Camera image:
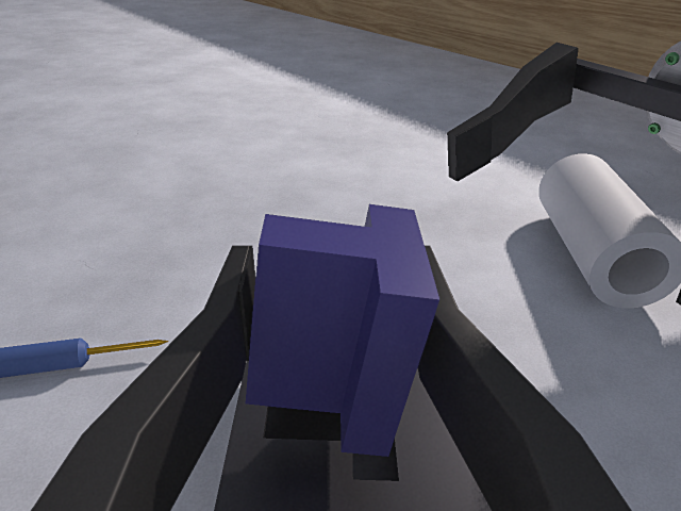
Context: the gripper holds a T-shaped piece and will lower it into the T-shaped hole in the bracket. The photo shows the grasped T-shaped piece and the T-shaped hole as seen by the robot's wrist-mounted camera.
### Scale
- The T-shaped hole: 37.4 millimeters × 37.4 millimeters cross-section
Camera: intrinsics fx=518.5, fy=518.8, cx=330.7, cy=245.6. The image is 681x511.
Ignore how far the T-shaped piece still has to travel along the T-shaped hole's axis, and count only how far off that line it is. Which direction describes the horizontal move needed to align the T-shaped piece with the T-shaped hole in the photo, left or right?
Right

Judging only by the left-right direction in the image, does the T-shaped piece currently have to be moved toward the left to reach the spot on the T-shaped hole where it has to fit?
No

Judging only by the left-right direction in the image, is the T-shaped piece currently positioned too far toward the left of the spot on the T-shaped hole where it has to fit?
Yes

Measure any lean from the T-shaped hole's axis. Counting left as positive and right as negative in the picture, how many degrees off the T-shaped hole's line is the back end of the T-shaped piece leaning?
-6°

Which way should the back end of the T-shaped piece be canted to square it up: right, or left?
It should be canted left.

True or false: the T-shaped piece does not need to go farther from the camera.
False

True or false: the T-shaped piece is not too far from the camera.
True
